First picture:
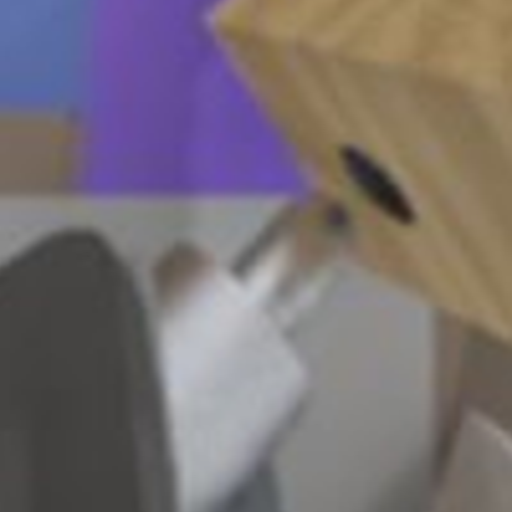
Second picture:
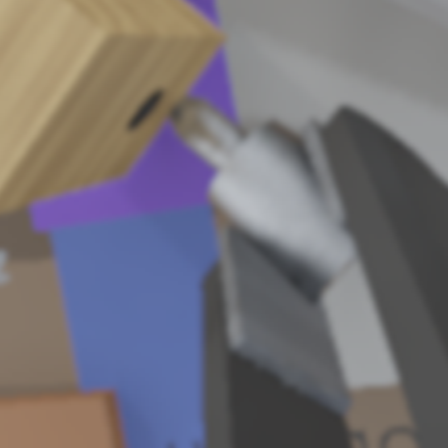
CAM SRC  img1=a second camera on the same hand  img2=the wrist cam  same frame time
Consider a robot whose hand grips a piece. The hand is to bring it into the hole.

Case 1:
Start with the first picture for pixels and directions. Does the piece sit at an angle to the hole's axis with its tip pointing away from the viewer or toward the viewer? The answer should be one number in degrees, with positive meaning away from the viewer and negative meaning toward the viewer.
-0.4

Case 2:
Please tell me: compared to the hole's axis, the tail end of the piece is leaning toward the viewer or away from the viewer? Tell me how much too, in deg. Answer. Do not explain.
Away, 0.4°

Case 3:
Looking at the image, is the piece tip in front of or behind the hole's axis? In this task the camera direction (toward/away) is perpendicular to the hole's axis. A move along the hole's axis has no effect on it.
Behind
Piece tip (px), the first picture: (339, 211)
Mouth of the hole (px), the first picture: (376, 185)
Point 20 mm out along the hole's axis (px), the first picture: (212, 369)
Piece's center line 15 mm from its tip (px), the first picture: (220, 345)
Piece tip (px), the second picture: (178, 106)
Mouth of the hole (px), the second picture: (145, 109)
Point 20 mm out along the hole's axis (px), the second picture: (250, 200)
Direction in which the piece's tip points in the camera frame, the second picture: [-0.73, -0.63, 0.26]
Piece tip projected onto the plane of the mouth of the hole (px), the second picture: (166, 96)
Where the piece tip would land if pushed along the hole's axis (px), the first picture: (355, 193)

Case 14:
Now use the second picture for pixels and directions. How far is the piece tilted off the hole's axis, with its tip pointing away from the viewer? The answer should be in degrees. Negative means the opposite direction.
-0.2

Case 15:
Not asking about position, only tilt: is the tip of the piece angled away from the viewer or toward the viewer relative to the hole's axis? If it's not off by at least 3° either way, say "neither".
neither
